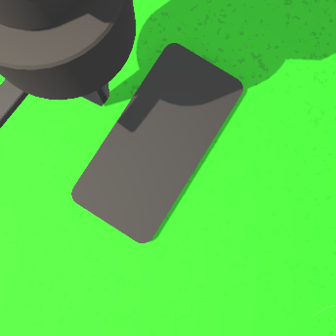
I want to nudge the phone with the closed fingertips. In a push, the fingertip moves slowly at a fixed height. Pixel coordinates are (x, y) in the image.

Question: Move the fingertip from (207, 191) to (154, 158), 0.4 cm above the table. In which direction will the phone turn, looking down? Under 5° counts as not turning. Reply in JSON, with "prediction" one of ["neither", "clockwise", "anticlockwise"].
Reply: {"prediction": "clockwise"}
